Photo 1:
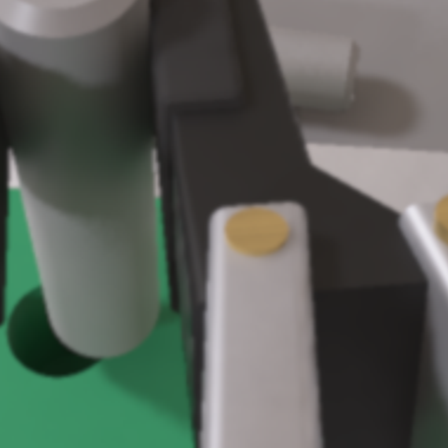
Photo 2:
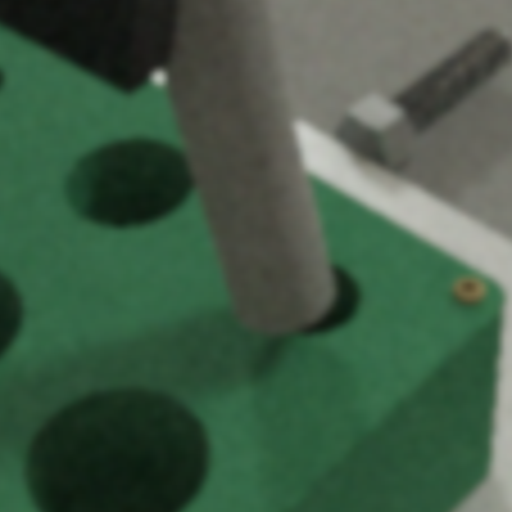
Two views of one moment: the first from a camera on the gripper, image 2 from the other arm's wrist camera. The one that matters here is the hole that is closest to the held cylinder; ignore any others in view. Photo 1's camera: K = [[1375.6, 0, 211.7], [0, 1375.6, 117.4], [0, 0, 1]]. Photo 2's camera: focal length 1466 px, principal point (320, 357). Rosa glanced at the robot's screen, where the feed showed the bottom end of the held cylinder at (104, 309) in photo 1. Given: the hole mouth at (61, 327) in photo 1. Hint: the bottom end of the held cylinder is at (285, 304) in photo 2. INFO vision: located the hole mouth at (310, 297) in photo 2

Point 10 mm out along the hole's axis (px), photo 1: (54, 292)
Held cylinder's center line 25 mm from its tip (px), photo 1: (95, 236)
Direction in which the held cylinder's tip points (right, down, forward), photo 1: [-0.02, 0.48, 0.88]
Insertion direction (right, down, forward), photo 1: [0.01, 0.60, 0.80]
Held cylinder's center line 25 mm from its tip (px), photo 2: (251, 177)
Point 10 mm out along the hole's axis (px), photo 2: (307, 252)
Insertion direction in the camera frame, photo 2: [0.04, 0.64, 0.77]
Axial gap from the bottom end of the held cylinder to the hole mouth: 4.6 mm
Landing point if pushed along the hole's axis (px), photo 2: (287, 324)
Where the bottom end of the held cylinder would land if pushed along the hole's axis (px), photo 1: (107, 324)
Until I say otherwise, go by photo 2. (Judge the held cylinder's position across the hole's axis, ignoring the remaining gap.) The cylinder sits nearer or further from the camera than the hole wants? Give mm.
Nearer, 5.2 mm.
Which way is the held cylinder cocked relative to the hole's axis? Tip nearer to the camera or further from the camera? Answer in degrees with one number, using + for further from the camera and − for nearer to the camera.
-4
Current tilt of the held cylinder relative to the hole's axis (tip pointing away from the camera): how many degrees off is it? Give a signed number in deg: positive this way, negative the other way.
-4
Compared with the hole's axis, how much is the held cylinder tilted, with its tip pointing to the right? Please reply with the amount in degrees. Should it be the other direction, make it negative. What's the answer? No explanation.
7
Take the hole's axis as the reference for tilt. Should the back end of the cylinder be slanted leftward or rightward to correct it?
It should be slanted rightward.
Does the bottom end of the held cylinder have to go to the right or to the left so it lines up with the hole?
Right
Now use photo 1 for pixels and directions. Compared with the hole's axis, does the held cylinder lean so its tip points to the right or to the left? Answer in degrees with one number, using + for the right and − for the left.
0
